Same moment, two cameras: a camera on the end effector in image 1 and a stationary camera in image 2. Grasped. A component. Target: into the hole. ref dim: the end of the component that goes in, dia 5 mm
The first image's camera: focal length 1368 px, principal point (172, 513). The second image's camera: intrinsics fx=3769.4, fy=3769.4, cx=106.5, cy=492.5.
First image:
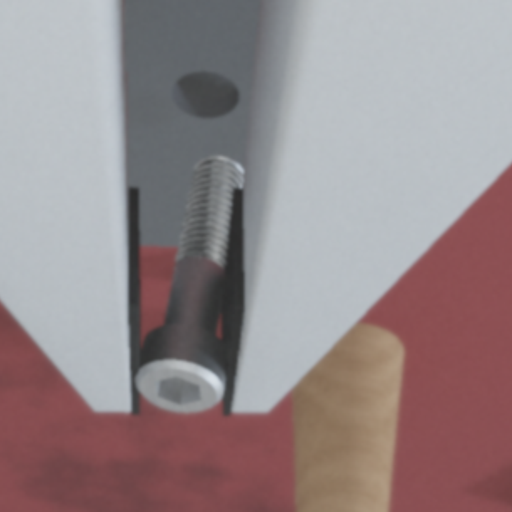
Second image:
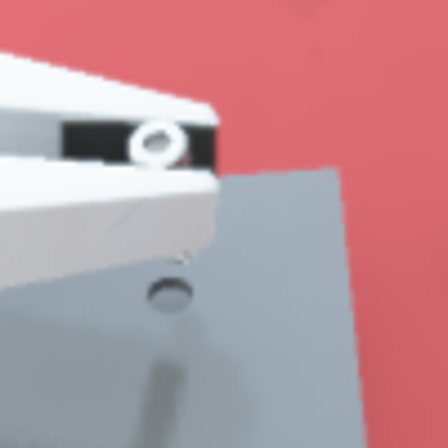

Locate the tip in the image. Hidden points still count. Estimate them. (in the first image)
(219, 172)

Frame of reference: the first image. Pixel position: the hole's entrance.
(205, 95)

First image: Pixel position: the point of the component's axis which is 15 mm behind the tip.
(195, 298)

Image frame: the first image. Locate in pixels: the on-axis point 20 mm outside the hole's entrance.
(190, 270)

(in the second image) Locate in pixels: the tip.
(180, 249)

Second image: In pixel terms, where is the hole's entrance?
(170, 295)

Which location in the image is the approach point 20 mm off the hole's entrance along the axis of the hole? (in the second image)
(163, 203)

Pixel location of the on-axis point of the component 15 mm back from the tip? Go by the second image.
(166, 186)

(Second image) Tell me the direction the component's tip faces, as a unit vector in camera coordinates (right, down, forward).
[0.14, 0.52, 0.85]

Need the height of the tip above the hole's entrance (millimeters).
7.6 mm

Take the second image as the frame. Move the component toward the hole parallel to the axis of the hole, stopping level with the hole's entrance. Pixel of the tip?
(182, 284)

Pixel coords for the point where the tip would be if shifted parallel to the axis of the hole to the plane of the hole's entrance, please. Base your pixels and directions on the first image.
(224, 109)

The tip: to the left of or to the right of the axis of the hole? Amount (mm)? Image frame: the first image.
right, 2.0 mm

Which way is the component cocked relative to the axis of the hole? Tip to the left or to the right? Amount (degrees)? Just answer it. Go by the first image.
right, 5°

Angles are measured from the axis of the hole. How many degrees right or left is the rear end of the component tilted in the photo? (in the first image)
5° left.

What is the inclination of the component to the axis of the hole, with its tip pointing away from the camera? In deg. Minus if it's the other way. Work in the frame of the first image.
4

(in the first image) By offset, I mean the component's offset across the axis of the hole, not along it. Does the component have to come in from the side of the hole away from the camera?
Yes

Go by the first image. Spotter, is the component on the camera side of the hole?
No
